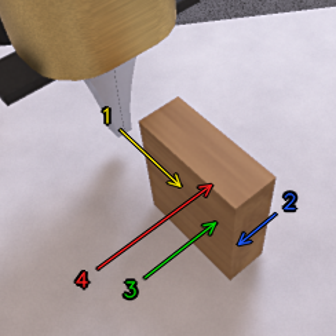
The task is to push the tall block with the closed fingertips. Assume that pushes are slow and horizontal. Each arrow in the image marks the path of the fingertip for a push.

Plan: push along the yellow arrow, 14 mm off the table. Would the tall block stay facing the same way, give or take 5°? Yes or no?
Yes
